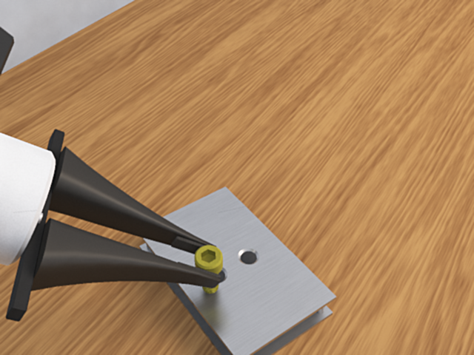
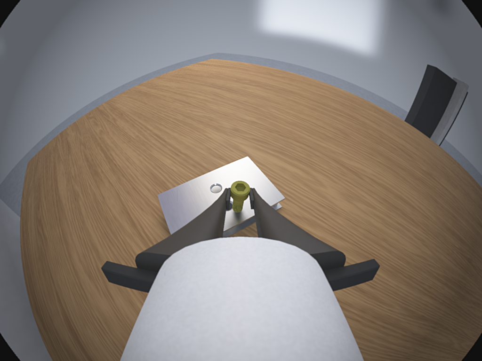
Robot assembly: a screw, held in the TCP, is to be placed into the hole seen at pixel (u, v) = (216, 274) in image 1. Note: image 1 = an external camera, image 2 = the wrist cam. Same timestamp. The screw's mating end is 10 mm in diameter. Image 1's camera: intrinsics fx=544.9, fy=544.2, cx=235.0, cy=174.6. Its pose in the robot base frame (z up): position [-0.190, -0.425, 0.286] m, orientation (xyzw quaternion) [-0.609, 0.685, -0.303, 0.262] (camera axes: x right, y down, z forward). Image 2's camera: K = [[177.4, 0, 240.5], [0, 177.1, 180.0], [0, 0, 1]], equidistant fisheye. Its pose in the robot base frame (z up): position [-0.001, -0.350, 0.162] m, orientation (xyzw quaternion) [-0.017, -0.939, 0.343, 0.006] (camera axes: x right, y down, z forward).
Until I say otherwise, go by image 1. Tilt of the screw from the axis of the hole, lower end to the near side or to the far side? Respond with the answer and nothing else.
far side

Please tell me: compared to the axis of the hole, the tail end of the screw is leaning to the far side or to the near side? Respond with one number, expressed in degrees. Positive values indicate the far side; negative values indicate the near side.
-5

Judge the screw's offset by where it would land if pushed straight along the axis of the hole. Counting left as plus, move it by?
-3.8 mm

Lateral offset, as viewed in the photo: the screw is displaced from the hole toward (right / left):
Left

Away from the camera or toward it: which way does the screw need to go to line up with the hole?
away
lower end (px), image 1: (210, 286)
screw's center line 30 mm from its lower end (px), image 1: (208, 258)
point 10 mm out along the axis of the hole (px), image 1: (216, 264)
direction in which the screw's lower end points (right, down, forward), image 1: [0.00, 0.67, 0.75]
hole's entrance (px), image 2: (227, 205)
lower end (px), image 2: (237, 208)
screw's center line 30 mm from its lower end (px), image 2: (240, 188)
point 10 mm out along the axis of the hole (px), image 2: (226, 199)
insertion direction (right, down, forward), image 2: [0.00, 0.64, 0.76]
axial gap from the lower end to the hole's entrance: 2.1 mm
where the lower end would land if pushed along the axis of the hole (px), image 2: (237, 209)
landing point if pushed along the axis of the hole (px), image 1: (210, 288)
